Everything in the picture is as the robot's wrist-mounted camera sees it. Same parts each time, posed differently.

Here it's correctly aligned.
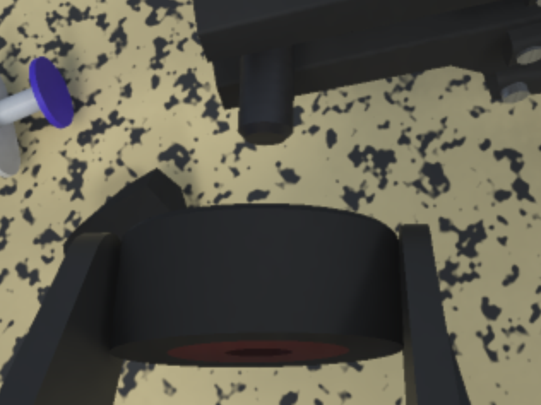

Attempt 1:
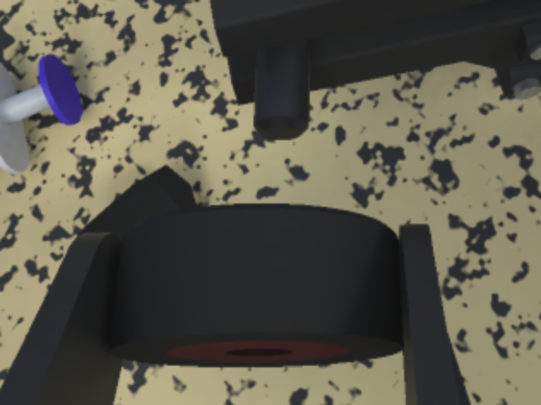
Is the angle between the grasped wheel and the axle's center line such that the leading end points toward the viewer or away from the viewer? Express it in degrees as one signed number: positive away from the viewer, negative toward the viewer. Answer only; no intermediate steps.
0
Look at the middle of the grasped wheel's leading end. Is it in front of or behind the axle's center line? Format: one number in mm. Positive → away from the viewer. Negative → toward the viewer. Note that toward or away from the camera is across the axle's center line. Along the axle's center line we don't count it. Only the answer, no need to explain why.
0.4
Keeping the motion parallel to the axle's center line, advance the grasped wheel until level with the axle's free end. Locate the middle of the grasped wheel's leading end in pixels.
(265, 134)

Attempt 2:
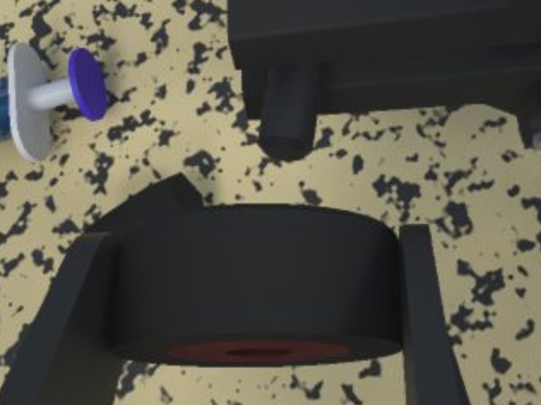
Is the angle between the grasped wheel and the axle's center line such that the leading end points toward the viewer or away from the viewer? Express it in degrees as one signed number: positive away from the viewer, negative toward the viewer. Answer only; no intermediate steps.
-1
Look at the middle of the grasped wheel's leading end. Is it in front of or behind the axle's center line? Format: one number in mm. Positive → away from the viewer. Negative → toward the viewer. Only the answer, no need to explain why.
1.2
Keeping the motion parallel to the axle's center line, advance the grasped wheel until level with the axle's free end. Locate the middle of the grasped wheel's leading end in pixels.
(275, 156)

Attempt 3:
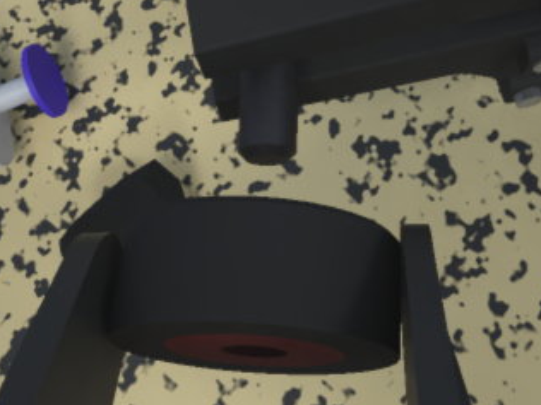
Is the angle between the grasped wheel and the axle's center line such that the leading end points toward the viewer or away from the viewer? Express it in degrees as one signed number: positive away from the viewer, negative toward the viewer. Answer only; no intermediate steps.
6
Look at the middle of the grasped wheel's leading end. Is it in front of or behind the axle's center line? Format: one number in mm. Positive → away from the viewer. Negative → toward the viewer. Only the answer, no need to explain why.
4.8
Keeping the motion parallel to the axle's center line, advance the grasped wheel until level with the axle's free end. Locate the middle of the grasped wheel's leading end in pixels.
(267, 170)

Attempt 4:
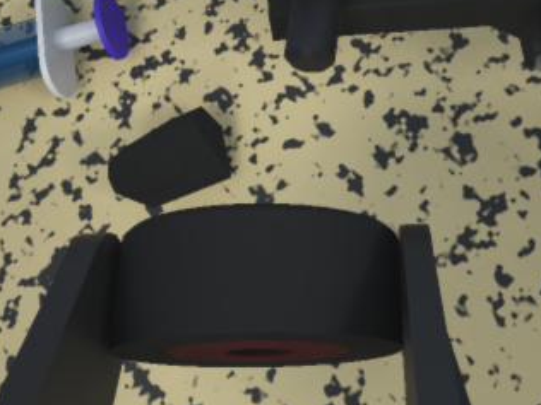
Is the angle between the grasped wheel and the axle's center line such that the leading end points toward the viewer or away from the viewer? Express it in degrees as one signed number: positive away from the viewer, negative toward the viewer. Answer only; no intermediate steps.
1
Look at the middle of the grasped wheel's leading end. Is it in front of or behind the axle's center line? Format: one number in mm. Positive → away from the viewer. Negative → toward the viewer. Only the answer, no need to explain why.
-2.9
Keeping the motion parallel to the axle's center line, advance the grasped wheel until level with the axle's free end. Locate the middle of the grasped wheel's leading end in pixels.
(290, 54)

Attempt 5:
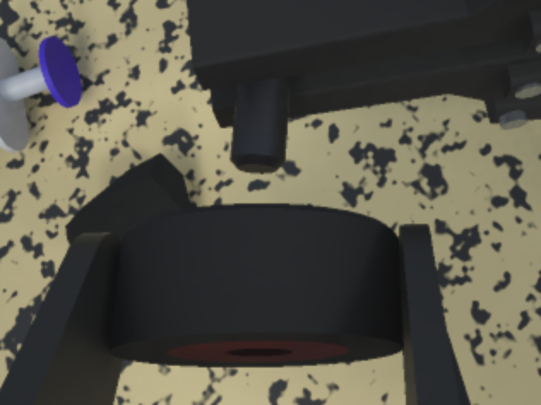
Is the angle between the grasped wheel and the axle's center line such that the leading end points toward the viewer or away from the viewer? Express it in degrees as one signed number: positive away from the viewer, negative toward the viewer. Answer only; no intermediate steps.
4
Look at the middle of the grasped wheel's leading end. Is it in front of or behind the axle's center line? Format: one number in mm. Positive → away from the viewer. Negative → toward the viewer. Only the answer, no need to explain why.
-3.7
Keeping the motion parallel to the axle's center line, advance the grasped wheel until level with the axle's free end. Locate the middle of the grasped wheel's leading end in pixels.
(268, 163)

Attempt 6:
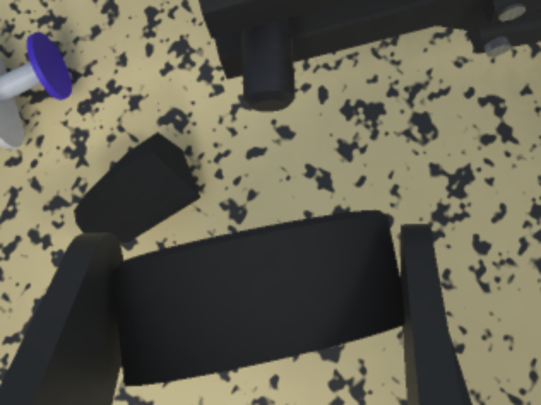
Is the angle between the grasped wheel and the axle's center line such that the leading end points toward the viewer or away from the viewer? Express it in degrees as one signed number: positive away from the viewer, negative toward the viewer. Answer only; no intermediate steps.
-6
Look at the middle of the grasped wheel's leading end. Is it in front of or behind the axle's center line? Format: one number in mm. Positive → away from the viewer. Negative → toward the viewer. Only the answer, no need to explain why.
-6.9
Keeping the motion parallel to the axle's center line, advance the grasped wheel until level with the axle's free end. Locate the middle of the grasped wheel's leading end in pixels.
(248, 91)
